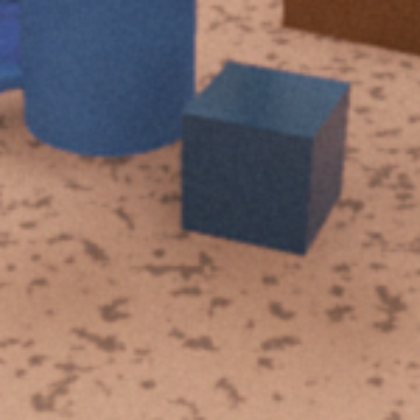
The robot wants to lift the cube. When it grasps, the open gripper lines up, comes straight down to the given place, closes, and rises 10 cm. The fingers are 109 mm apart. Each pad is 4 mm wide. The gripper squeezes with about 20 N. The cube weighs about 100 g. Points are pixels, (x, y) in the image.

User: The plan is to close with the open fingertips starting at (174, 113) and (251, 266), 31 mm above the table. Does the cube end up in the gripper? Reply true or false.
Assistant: false
